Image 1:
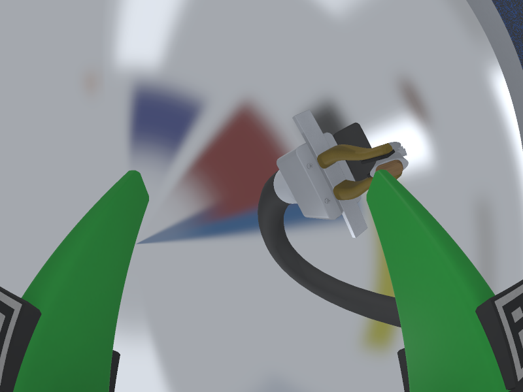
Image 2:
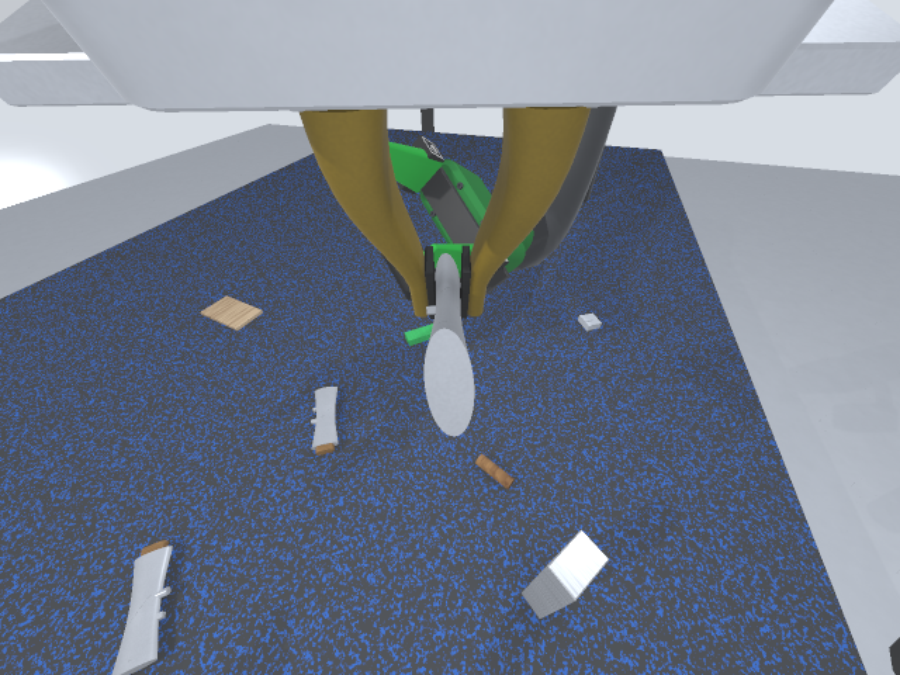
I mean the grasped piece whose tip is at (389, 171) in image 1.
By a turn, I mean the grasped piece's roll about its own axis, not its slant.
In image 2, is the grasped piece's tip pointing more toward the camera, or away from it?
away
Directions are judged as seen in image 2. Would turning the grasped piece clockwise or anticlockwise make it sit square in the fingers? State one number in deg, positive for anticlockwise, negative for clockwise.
-4.2
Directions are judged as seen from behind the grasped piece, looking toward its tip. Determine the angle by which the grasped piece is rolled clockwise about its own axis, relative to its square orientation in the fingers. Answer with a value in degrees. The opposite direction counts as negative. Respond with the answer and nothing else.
-4.2
